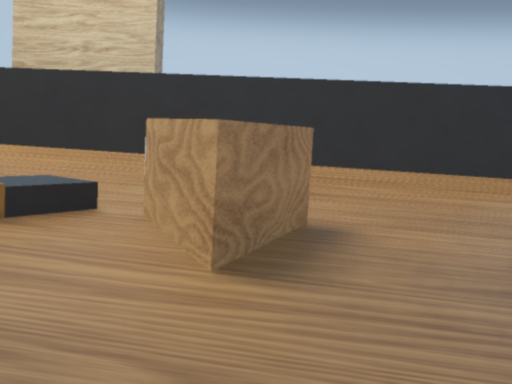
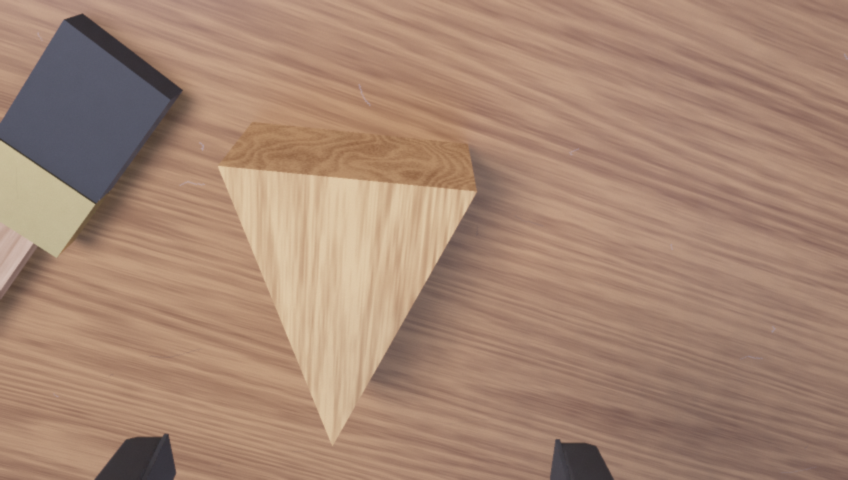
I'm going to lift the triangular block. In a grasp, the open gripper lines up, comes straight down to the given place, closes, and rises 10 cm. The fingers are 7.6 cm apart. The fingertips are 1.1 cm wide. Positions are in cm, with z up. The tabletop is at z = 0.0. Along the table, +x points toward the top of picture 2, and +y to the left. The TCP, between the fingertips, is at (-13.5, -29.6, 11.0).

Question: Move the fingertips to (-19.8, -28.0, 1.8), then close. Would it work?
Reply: Yes

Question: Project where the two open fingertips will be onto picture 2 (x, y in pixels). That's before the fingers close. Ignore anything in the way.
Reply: (243, 397) and (451, 400)

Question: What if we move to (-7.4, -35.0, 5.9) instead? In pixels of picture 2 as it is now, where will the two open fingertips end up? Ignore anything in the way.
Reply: (442, 85) and (774, 92)

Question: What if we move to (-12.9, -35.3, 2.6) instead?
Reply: (446, 239) and (691, 243)

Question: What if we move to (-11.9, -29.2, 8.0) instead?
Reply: (187, 303) and (517, 308)

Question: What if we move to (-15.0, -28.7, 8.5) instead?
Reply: (182, 421) and (493, 425)

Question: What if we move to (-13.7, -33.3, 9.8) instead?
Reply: (363, 419) and (710, 424)

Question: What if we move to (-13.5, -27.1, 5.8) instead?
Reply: (147, 309) and (428, 314)

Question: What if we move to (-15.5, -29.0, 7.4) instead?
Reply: (210, 406) and (500, 410)

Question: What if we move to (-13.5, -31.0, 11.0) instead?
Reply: (242, 452) and (621, 458)
